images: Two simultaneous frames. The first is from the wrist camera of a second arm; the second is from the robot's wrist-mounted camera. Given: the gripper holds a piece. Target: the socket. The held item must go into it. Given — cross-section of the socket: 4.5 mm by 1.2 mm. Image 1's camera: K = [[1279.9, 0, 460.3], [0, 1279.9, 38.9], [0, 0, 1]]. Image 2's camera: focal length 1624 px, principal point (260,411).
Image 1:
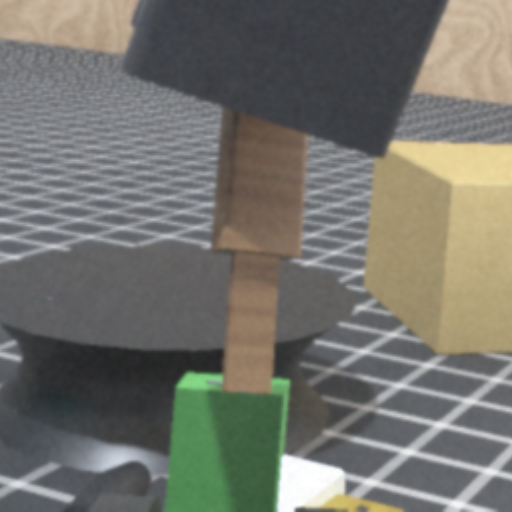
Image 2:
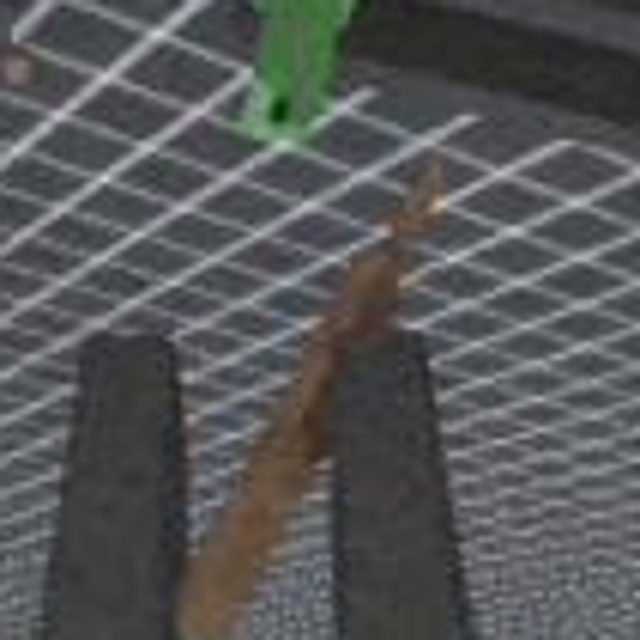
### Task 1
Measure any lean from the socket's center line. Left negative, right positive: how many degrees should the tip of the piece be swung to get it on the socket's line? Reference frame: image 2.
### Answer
-15°

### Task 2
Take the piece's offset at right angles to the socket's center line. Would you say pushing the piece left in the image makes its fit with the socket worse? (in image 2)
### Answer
No

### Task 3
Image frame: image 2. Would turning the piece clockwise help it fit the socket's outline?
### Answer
Yes.

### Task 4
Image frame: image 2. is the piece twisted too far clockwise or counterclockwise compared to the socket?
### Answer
counterclockwise

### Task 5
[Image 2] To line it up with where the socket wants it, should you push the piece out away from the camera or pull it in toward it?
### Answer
Push out
